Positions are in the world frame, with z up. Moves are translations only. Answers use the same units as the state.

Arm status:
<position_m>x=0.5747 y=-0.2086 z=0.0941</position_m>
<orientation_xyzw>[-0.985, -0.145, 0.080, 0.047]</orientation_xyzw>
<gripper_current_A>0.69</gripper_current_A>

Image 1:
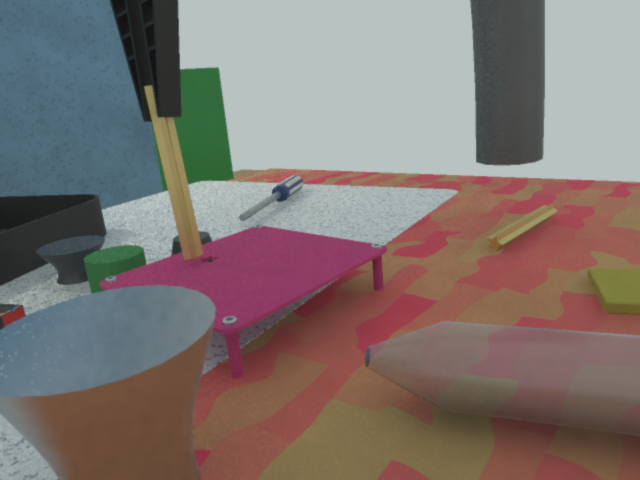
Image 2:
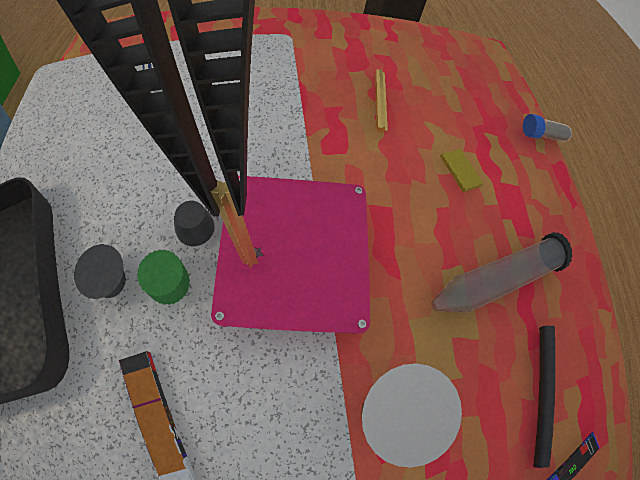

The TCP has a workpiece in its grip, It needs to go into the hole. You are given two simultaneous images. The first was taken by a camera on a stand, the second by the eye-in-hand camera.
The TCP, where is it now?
x=0.5747 y=-0.2086 z=0.0941

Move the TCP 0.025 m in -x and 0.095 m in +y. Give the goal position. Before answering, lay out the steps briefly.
Now at x=0.5747 y=-0.2086 z=0.0941
Move by x=-0.0250 y=0.0950 z=0.0000
x: 0.5747 - 0.0250 = 0.5497
y: -0.2086 + 0.0950 = -0.1136
z: 0.0941 + 0.0000 = 0.0941
Answer: x=0.5497 y=-0.1136 z=0.0941
